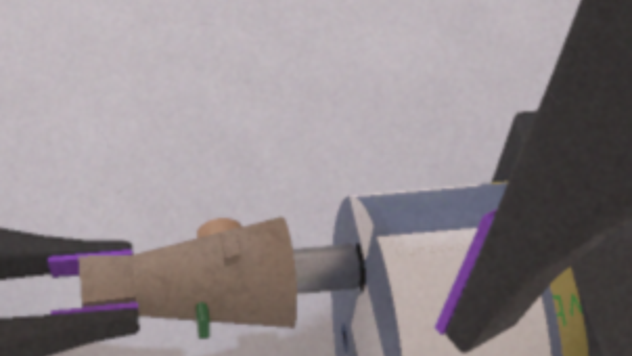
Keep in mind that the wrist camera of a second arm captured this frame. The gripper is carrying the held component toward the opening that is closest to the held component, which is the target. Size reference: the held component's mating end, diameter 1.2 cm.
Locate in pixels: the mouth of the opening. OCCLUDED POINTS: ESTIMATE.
(360, 267)

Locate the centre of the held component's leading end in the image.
(354, 266)

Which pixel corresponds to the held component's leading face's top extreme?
(352, 244)

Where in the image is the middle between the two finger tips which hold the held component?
(136, 286)

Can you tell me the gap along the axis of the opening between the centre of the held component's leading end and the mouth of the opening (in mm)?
1.9

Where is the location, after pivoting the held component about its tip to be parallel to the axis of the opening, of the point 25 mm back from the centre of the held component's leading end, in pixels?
(258, 274)

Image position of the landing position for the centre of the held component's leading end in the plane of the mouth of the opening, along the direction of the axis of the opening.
(361, 265)

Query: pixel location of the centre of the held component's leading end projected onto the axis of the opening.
(352, 267)
